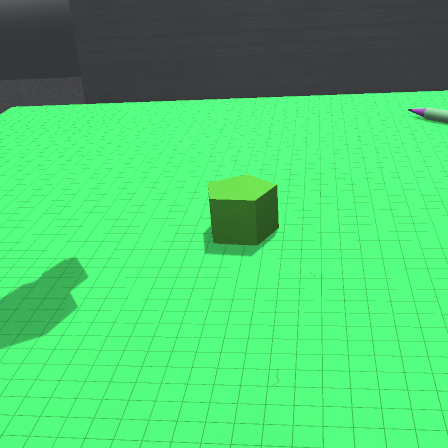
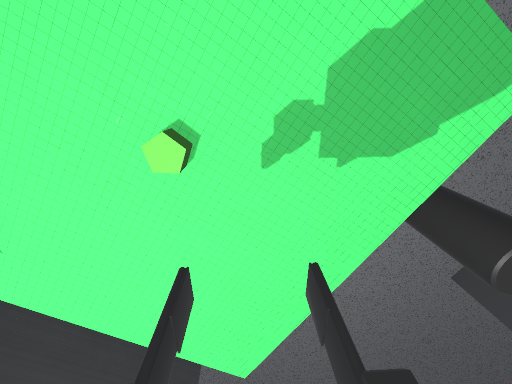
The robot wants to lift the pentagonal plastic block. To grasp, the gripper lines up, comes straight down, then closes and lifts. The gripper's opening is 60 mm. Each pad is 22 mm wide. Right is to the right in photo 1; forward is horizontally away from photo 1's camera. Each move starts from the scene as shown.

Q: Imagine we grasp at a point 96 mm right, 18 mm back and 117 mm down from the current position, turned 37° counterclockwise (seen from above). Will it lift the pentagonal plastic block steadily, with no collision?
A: Yes.

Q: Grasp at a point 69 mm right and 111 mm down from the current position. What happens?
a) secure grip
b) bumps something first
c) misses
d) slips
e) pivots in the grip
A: a

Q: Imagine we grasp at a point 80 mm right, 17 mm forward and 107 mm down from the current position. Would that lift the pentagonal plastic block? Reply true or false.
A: false

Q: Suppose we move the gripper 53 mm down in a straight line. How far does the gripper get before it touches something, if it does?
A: All the way

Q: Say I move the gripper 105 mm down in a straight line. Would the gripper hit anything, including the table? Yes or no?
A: No

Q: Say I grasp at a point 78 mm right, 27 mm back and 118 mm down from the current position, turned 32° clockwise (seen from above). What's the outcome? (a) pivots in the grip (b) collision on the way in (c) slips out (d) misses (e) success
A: e

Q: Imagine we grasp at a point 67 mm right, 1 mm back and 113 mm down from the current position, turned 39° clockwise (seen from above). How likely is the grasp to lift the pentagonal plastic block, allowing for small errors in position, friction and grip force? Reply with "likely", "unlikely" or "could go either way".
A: unlikely

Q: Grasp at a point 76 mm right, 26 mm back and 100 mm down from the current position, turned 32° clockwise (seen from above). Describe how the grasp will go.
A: It's held firmly, and lifts cleanly.

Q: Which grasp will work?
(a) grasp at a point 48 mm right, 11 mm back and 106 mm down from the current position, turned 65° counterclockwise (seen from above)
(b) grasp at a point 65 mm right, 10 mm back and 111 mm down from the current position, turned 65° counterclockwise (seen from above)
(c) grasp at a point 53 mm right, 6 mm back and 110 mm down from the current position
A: (b)

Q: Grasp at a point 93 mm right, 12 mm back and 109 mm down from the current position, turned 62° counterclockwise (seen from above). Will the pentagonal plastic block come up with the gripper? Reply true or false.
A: true
